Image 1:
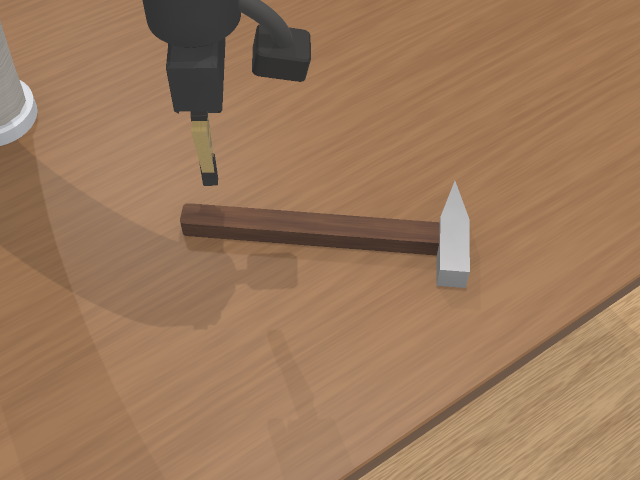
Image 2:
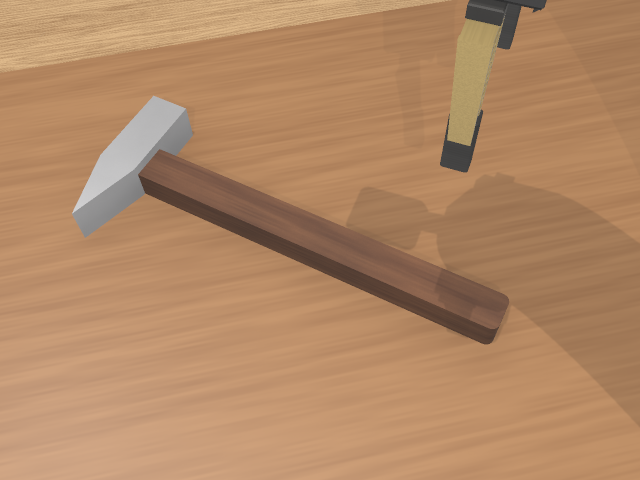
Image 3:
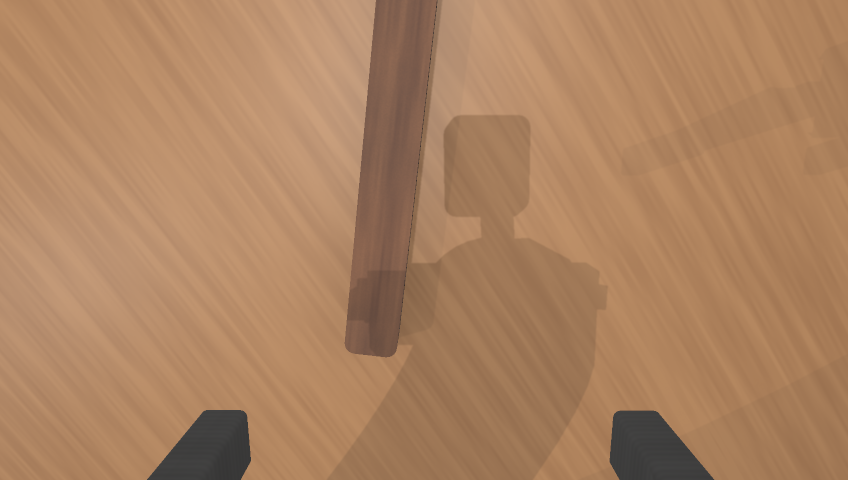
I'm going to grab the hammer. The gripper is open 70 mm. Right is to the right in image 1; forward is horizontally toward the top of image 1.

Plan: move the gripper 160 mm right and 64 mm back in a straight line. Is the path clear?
Yes.
